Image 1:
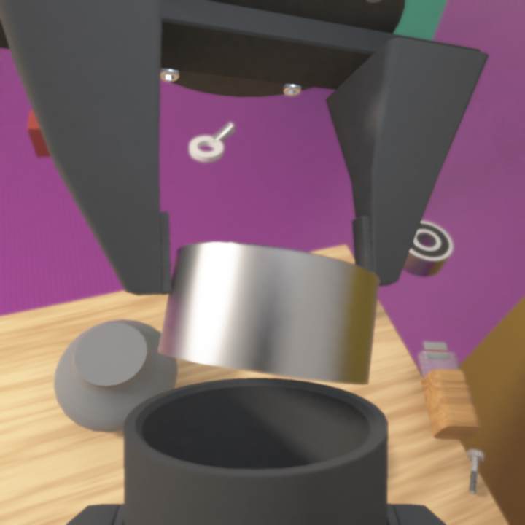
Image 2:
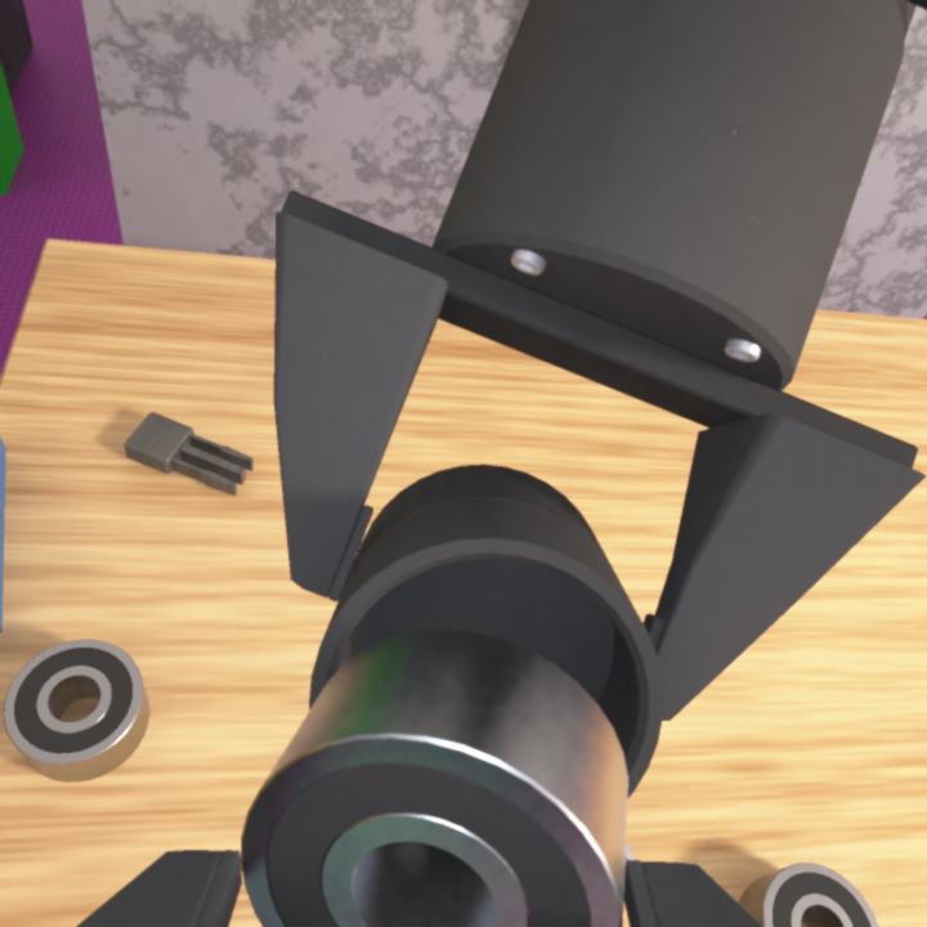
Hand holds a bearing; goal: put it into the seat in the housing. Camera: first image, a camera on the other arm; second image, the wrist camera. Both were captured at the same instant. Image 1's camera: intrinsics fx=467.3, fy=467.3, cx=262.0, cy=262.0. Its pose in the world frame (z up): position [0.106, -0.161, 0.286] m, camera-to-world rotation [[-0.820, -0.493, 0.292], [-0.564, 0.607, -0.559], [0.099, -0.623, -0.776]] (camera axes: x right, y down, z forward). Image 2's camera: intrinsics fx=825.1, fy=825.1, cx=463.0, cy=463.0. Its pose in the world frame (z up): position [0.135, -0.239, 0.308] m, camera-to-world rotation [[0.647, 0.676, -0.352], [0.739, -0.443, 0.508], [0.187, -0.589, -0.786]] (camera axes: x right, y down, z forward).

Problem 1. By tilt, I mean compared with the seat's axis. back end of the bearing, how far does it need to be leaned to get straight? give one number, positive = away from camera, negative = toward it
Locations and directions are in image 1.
-12°
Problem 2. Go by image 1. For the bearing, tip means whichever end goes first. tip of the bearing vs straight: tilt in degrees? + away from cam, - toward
-12°
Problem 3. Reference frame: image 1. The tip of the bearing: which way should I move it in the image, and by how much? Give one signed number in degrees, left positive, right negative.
-8°
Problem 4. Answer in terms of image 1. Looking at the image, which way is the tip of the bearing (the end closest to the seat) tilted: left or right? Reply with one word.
left
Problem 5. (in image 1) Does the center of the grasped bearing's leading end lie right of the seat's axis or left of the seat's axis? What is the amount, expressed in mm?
right, 1 mm
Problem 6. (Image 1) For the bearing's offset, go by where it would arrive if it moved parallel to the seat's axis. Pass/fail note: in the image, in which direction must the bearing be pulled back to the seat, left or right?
Left
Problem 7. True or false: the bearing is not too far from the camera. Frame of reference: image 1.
False
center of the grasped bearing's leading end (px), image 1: (262, 366)
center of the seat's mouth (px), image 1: (256, 413)
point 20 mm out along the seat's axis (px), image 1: (256, 311)
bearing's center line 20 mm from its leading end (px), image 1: (276, 271)
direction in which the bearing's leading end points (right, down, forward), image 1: [-0.15, 0.98, -0.17]
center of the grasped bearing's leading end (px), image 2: (462, 772)
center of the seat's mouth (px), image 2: (486, 708)
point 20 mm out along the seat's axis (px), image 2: (491, 794)
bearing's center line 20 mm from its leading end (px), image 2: (424, 895)
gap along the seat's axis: 8 mm
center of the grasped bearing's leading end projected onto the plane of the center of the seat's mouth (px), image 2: (462, 741)
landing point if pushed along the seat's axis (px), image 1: (262, 403)
